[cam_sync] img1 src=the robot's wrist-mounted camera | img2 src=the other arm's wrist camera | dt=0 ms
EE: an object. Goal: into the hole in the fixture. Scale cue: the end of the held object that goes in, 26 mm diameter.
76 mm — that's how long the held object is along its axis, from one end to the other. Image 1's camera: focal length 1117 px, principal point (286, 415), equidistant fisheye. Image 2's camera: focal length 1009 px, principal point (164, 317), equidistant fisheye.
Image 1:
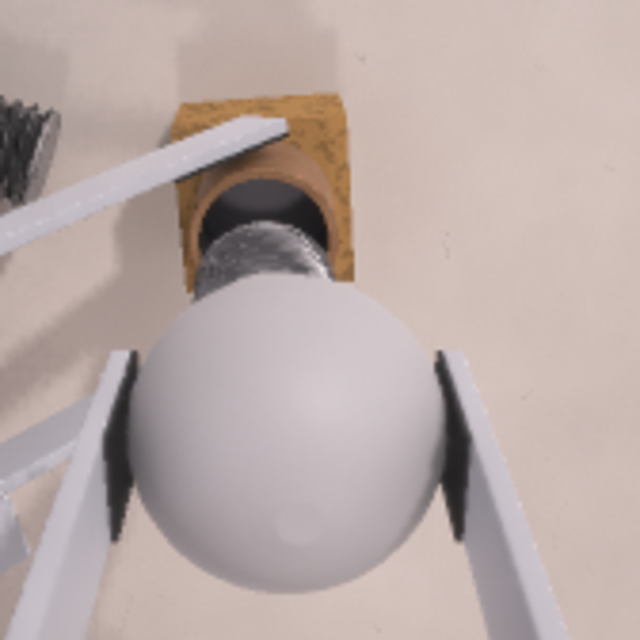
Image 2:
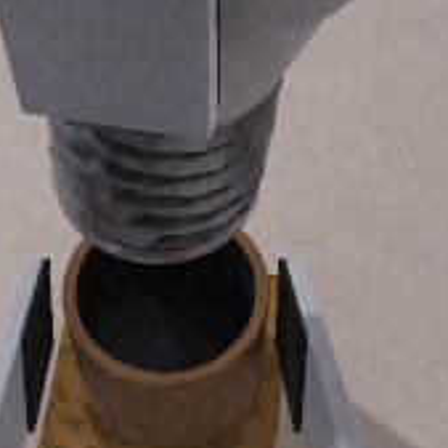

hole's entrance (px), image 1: (263, 241)
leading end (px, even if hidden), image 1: (263, 285)
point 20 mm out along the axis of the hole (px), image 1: (263, 272)
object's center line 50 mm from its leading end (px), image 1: (284, 419)
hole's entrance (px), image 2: (165, 288)
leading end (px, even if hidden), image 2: (156, 179)
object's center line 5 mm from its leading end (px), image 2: (158, 155)
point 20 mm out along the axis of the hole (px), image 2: (161, 218)
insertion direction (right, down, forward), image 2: [0.03, 0.43, 0.90]
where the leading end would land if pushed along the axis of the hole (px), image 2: (163, 287)
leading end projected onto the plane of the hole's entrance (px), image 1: (264, 240)
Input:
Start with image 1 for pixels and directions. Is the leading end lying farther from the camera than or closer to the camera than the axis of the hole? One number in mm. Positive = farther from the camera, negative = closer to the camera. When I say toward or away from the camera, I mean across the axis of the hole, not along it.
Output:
0
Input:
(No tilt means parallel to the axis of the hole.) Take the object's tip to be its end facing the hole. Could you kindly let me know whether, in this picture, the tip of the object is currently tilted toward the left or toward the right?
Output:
The tip is tilted toward the left.
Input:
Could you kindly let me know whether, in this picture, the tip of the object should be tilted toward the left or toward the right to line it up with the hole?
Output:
The tip should be tilted toward the right.
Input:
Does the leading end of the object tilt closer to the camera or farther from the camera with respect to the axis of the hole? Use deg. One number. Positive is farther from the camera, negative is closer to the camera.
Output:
-3
